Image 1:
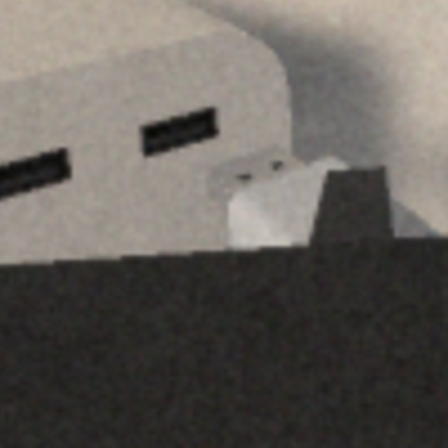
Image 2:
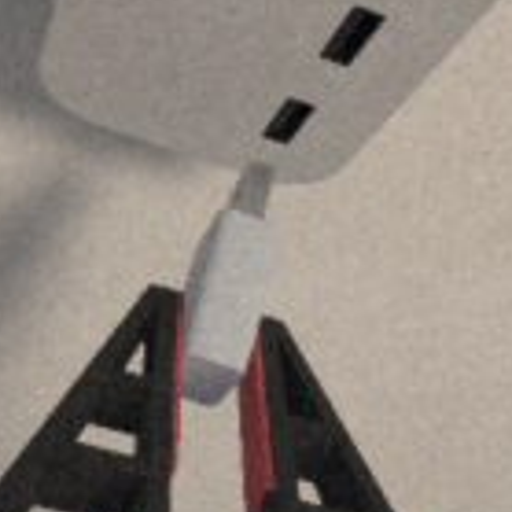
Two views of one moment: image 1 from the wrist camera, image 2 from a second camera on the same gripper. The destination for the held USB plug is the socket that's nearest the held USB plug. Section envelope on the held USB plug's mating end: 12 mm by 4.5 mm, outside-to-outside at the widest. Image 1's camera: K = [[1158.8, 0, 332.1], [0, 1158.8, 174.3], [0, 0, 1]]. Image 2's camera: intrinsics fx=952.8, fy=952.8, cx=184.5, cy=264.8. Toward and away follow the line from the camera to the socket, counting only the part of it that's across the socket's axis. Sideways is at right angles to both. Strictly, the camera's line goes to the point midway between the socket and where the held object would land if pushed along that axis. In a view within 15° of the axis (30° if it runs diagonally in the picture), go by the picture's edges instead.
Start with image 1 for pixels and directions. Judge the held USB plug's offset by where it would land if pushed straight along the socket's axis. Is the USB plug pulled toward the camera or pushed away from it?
pushed
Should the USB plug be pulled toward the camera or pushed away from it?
pulled
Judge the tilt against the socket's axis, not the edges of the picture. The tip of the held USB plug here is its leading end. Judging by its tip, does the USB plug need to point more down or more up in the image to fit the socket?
down
